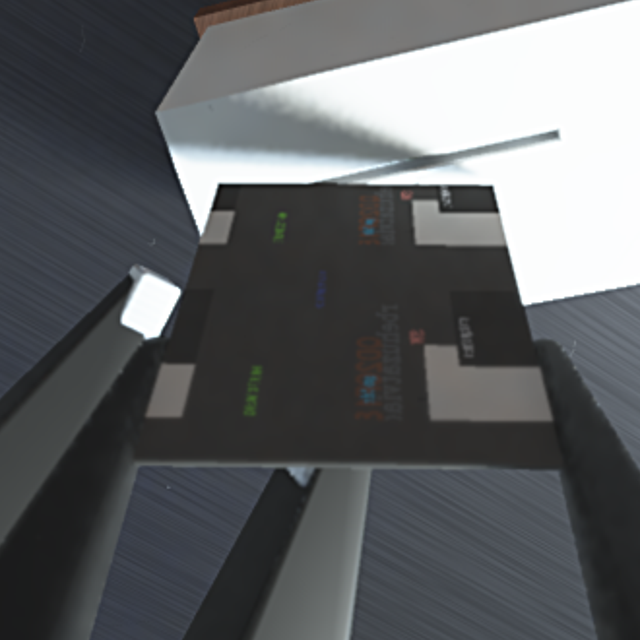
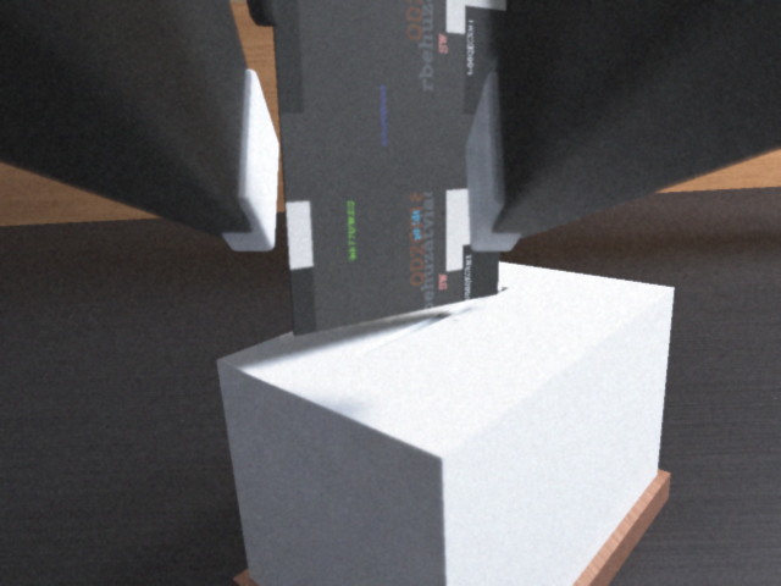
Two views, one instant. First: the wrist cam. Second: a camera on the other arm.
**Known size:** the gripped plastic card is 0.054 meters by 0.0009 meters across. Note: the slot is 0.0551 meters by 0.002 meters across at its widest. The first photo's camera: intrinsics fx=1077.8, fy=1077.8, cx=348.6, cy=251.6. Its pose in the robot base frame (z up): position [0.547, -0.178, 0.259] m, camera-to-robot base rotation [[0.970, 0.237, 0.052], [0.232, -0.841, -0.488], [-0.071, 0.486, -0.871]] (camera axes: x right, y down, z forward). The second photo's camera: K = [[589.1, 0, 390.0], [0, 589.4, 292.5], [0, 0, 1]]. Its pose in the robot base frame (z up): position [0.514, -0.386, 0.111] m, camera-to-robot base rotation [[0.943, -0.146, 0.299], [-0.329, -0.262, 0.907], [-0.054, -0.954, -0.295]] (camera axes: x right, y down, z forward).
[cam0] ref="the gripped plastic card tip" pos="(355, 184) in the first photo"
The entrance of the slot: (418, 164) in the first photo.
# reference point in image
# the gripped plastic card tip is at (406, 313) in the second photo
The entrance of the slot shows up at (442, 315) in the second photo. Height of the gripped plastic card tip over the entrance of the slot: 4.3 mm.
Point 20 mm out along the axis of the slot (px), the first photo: (416, 210)
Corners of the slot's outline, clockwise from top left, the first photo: (285, 187), (555, 130), (557, 139), (288, 196)
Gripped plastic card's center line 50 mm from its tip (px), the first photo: (351, 316)
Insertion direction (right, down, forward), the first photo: [0.07, -0.49, 0.87]
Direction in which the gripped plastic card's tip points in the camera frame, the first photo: [0.02, -0.47, 0.88]
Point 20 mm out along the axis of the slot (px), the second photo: (440, 233)
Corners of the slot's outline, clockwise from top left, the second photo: (358, 351), (500, 287), (507, 288), (365, 354)
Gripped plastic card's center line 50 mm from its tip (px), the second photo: (402, 74)
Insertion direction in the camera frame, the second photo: [0.05, 0.95, 0.30]
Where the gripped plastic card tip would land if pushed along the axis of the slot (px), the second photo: (407, 331)
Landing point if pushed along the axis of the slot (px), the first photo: (356, 175)

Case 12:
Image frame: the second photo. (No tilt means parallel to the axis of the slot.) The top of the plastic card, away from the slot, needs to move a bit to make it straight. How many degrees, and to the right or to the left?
1.7° to the left

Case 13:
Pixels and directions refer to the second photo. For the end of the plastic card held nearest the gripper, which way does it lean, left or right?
right

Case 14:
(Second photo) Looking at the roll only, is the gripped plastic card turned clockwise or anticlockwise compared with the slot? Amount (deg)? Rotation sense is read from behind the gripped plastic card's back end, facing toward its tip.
Clockwise, 14.9°

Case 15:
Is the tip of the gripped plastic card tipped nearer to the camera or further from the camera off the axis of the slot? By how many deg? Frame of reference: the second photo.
Nearer, 2.9°

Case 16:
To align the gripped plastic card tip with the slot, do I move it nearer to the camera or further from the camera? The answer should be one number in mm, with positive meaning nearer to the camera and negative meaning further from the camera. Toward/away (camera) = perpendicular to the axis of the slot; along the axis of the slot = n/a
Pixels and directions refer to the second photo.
-9

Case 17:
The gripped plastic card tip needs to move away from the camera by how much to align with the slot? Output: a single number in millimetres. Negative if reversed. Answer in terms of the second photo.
9

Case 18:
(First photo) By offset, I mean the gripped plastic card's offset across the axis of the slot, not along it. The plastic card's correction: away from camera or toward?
Toward the camera.

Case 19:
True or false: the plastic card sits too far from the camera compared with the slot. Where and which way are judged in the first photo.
True
